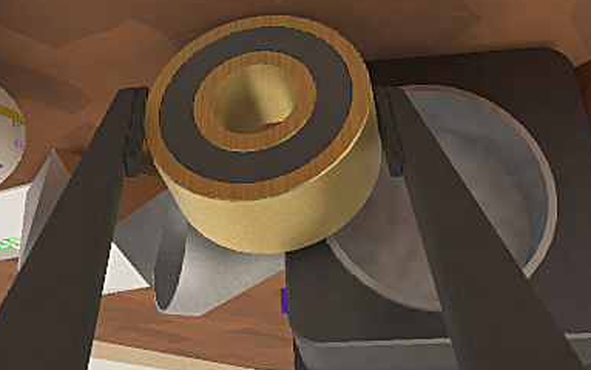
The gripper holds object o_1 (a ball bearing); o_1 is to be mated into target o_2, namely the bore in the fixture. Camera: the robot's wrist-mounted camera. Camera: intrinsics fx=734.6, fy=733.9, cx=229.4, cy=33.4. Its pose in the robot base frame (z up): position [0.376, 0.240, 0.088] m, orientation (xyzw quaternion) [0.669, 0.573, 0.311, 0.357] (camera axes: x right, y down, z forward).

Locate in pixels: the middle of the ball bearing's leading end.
(273, 154)

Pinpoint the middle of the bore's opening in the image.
(431, 187)

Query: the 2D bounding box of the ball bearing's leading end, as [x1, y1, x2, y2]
[172, 73, 381, 253]

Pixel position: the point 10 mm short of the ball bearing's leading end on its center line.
(263, 125)

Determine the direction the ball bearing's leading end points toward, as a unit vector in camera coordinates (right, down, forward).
[0.24, 0.68, 0.70]

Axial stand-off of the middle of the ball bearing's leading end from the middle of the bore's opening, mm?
5 mm

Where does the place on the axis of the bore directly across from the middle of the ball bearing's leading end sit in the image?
(432, 178)

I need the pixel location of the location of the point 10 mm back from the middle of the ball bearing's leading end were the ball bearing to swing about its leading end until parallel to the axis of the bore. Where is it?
(268, 133)

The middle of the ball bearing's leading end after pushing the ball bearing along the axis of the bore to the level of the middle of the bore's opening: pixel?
(275, 163)

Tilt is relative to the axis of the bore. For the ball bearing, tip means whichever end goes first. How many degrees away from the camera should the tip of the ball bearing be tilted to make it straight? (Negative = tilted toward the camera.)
10.1°

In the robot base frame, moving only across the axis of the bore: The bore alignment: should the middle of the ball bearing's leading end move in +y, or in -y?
+y

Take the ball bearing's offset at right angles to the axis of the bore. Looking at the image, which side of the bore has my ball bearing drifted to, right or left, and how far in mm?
Left, 31 mm

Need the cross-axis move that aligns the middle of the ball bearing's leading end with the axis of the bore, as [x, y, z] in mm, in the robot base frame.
[0.0, 30.5, 7.2]

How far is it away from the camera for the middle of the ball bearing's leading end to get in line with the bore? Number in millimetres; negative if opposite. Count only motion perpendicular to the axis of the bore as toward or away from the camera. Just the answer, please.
-5

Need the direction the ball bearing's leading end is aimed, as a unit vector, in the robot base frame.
[0.98, 0.09, 0.18]

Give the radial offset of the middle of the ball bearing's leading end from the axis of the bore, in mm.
31
